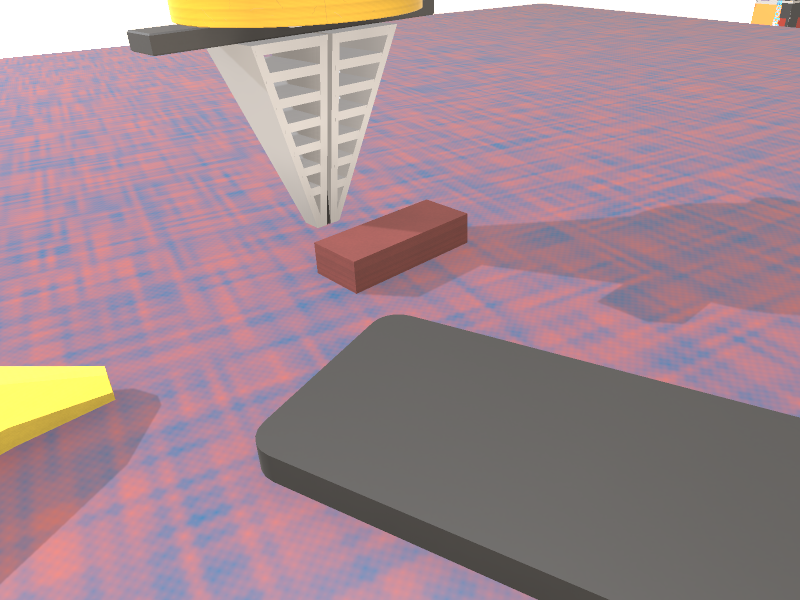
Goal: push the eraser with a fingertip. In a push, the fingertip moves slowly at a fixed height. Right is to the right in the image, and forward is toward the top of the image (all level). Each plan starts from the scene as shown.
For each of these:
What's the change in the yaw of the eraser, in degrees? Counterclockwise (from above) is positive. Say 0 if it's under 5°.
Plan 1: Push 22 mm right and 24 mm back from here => 17
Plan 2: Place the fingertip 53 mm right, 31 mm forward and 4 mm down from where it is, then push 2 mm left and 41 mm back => -15
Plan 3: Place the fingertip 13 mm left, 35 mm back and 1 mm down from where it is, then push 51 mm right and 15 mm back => 28
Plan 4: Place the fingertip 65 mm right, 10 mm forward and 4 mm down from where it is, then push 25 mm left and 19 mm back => 0
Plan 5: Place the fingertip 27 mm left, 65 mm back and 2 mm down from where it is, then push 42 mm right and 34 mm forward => 0
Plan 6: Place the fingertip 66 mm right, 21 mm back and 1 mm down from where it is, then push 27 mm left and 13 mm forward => 26
